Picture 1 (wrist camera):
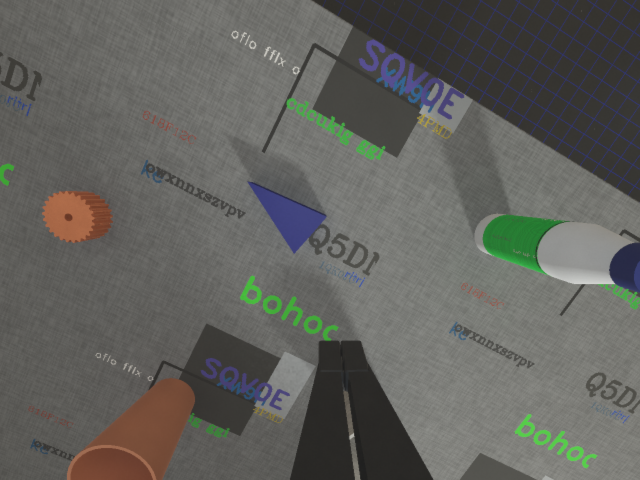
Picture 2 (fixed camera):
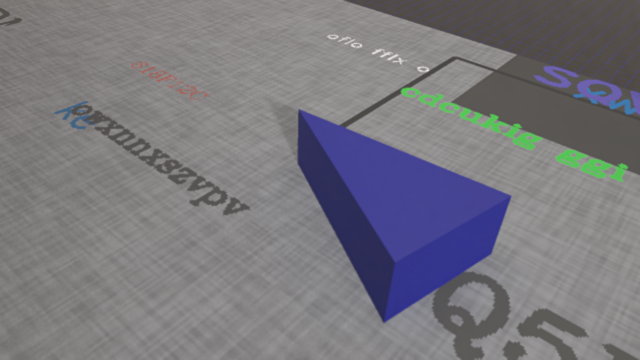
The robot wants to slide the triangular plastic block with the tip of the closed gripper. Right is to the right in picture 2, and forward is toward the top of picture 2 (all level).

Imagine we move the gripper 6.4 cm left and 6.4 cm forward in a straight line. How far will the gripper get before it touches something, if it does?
All the way
